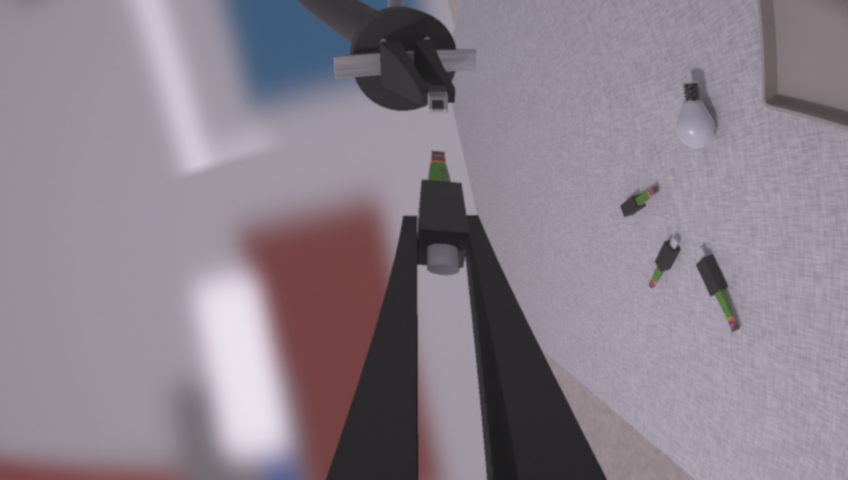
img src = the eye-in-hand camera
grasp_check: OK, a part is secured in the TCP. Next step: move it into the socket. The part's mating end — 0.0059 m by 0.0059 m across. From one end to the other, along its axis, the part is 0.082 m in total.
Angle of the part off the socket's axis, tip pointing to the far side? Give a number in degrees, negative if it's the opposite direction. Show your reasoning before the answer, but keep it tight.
Tip at (437, 156)
50 mm back along its center line: (440, 212)
If it were straight, that would be at (442, 214)
The difference has a component of 2.1 px to the near side
At about 2.41 px/mm, that's 2.1 / 2.41 = 0.9 mm
Its back end leans asin(0.9 / 50) = 1° that way, so its tip points to the far side
Answer: 1
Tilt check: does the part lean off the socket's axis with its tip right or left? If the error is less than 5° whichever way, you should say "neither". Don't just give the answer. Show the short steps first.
Tip at (437, 156)
50 mm back along its center line: (440, 212)
If it were straight, that would be at (442, 214)
The difference has a component of 1.4 px left
At about 2.83 px/mm, that's 1.4 / 2.83 = 0.5 mm
Its back end leans asin(0.5 / 50) = 1° that way, so its tip points right
Answer: neither
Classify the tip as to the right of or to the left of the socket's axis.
left
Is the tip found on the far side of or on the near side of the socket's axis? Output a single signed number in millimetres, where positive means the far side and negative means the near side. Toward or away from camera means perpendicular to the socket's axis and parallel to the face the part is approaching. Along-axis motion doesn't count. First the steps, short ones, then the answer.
Tip at (437, 156), socket at (438, 105)
Gap along the axis ≈ 29.9 mm
Pushed straight in, it lands at (435, 133)
Its miss has a component of 27.5 px to the far side
Scale that way ≈ 1.82 px/mm
Offset = 27.5 / 1.82 = 15.1 mm
Answer: 15.1
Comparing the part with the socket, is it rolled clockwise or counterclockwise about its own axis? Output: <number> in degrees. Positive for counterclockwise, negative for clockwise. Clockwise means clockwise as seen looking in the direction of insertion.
-5
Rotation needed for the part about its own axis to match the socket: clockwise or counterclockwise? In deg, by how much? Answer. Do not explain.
counterclockwise, 5°
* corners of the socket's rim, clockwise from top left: (432, 100), (444, 100), (444, 111), (432, 111)
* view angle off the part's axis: 23°
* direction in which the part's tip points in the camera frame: [0.01, -0.57, 0.82]
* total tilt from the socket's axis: 1°
